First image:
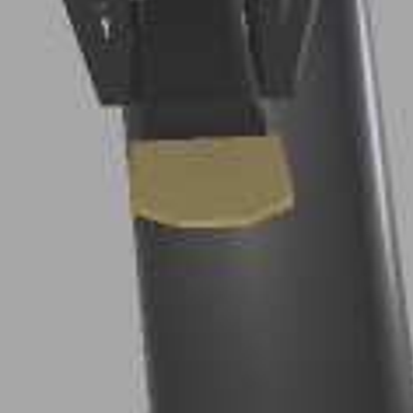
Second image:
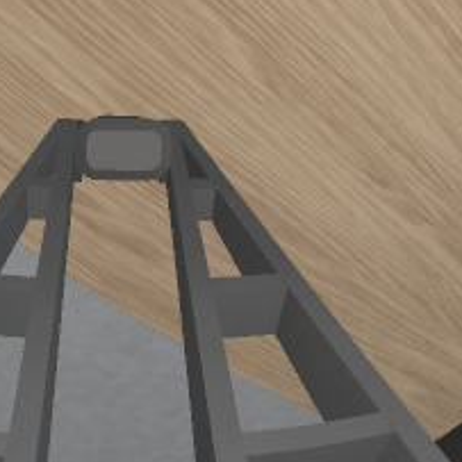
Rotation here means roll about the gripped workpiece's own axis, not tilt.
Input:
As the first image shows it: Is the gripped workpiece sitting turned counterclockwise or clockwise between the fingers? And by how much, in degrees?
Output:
0°
